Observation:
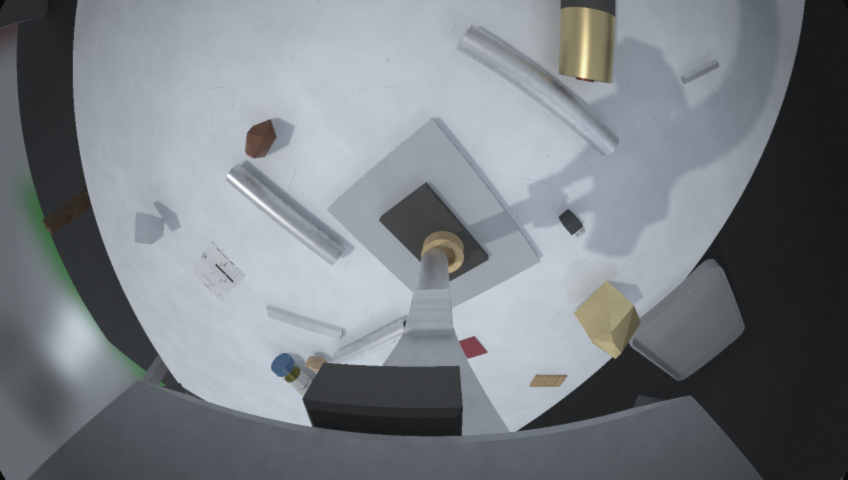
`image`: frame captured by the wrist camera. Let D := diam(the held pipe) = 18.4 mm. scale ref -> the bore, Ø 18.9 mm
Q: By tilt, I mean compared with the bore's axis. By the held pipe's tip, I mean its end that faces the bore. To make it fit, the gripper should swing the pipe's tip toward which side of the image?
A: Right

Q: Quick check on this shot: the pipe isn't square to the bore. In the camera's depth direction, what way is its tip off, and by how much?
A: Away from the camera, 21°

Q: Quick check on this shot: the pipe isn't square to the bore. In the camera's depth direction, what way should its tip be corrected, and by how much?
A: Toward the camera, 21°

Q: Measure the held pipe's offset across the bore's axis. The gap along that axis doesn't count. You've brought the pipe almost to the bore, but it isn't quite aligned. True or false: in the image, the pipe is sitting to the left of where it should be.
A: True
